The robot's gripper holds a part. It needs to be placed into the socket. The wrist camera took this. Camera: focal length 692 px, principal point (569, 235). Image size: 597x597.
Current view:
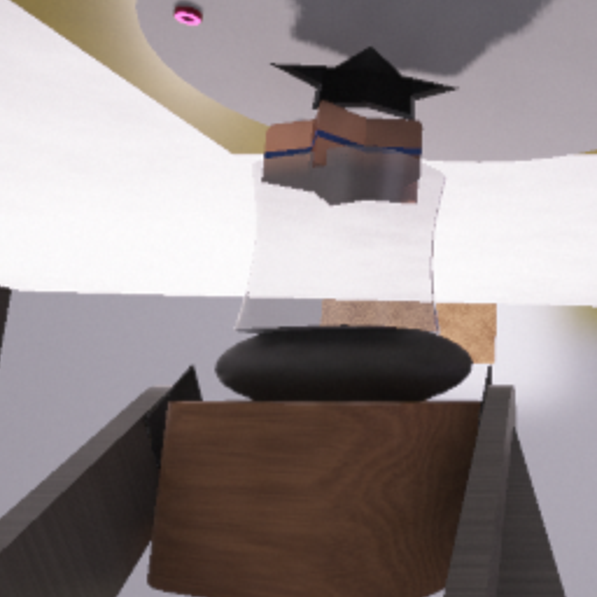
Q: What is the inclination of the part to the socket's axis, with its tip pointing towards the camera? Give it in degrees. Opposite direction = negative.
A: 0
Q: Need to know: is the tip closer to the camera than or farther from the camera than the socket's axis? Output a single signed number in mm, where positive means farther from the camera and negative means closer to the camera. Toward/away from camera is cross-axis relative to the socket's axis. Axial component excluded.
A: -2.2
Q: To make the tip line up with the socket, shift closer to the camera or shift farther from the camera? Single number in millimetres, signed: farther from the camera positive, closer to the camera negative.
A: 2.2
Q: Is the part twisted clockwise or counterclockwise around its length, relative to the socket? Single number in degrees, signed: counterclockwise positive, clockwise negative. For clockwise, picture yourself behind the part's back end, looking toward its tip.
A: 22
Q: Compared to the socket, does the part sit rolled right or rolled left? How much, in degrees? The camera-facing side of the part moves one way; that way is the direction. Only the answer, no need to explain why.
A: Left, 22°
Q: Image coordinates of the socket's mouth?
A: (367, 88)
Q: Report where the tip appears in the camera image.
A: (354, 131)
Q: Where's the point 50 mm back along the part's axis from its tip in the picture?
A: (336, 381)
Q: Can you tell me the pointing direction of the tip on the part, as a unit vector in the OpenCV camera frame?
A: [0.00, -0.98, 0.22]
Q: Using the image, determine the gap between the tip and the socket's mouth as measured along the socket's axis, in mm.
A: 10.6 mm
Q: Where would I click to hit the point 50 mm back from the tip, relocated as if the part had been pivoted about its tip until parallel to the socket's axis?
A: (336, 381)
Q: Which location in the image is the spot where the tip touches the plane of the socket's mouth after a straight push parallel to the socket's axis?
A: (357, 82)
